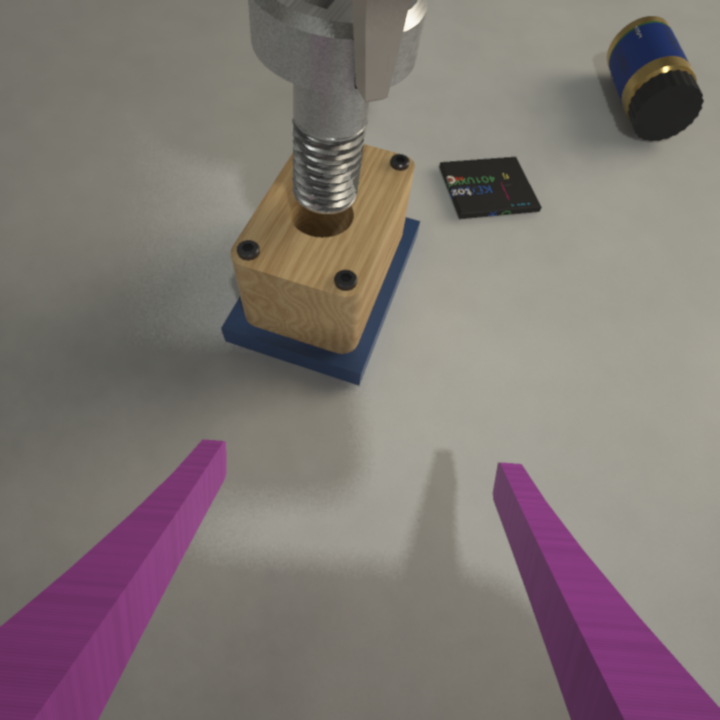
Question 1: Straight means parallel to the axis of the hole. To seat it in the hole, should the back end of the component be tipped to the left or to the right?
left

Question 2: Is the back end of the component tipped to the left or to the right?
right

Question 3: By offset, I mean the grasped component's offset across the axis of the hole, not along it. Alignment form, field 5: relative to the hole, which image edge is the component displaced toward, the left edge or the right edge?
Right edge
